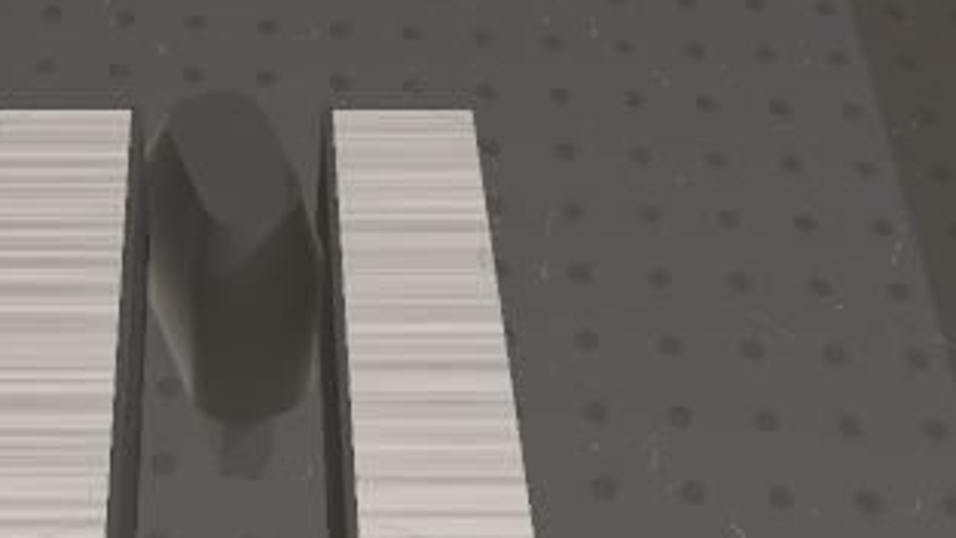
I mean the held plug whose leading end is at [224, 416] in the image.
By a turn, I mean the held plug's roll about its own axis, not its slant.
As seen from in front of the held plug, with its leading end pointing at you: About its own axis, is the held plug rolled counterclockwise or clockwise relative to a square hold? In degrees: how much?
clockwise, 19°
